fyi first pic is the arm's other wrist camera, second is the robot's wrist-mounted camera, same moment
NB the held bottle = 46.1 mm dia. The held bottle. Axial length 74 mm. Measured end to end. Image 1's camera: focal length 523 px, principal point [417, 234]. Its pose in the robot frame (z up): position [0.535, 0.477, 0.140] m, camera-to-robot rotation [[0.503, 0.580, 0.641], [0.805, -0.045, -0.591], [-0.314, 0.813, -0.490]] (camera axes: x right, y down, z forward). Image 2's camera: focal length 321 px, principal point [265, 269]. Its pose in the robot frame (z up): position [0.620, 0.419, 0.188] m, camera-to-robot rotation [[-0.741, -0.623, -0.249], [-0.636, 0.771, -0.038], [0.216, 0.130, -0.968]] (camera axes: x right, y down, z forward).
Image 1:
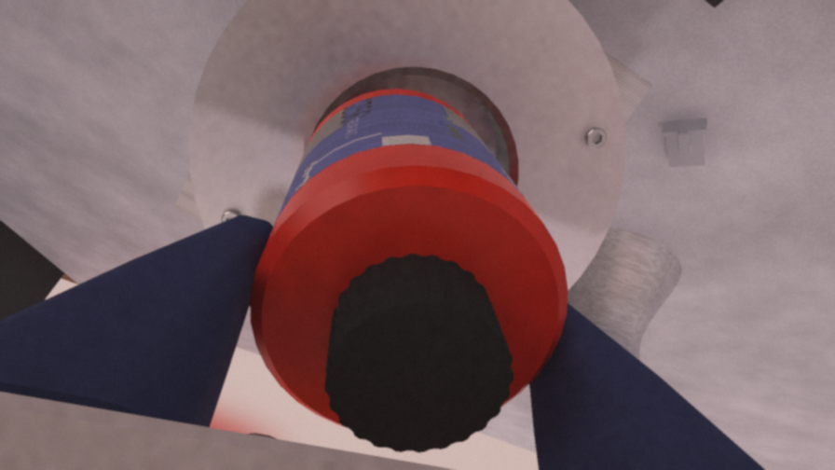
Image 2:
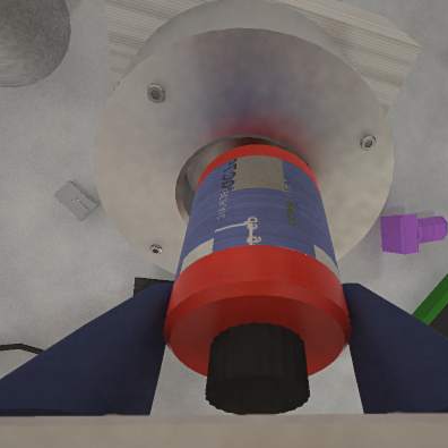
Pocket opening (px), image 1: [412, 178]
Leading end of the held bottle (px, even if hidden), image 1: [395, 182]
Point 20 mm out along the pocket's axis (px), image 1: [416, 203]
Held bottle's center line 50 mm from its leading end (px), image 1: [408, 283]
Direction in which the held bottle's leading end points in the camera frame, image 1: [-0.08, -0.42, 0.90]
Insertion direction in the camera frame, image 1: [-0.04, -0.37, 0.93]
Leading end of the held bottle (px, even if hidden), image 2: [258, 201]
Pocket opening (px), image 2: [247, 202]
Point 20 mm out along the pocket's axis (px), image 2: [249, 238]
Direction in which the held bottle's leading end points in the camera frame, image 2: [-0.01, -0.73, 0.68]
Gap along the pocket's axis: 2 mm
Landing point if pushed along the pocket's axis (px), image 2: [258, 198]
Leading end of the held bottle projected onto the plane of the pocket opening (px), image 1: [395, 180]
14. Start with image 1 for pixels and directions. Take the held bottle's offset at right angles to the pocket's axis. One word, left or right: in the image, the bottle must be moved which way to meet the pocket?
right
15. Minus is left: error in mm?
-4 mm
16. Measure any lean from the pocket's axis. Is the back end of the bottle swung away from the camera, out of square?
Yes
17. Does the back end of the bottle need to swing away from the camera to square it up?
No
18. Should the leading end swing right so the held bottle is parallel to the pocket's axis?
Yes
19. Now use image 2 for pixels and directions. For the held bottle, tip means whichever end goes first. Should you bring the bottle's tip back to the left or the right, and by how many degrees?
The left, 3°
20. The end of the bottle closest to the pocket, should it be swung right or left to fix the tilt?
It should be swung left.
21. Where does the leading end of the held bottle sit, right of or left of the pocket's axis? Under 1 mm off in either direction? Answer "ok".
Right
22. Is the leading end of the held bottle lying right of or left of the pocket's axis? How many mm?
Right, 4 mm
